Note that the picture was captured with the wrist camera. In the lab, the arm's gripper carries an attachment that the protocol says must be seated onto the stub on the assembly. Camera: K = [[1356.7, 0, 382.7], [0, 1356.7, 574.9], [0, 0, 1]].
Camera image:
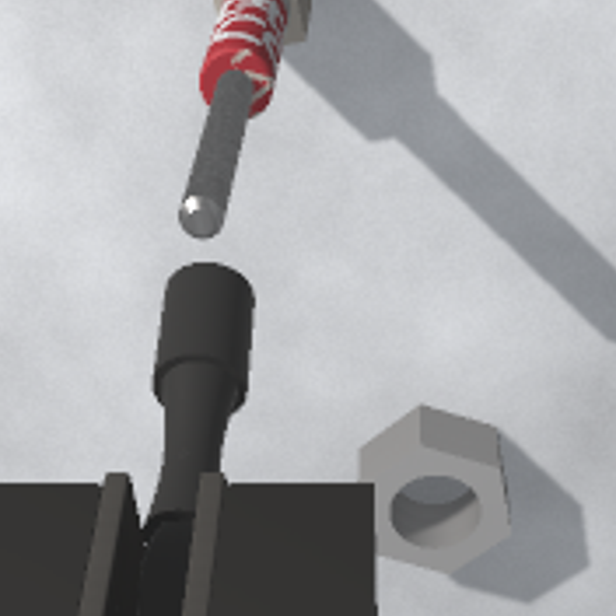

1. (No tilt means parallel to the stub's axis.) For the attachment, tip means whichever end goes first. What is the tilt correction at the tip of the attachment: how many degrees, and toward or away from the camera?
13° away from the camera

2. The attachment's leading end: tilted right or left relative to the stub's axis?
left

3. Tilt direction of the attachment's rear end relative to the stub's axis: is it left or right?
right

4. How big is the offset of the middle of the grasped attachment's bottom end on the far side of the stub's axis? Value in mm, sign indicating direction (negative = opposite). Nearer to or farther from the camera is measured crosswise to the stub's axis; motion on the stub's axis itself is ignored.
-1.0

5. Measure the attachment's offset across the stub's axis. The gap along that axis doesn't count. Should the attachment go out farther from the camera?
Yes

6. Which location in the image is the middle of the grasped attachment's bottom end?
(210,295)

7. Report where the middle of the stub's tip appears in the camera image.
(200,222)

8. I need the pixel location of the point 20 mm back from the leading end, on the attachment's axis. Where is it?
(195,425)

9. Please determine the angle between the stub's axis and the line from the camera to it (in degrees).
26

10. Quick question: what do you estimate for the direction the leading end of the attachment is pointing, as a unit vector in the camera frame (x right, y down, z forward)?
[0.00, -0.80, 0.60]

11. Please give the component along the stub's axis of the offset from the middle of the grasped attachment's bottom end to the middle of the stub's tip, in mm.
18.7

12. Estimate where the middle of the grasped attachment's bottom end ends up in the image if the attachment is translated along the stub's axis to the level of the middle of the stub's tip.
(226,222)
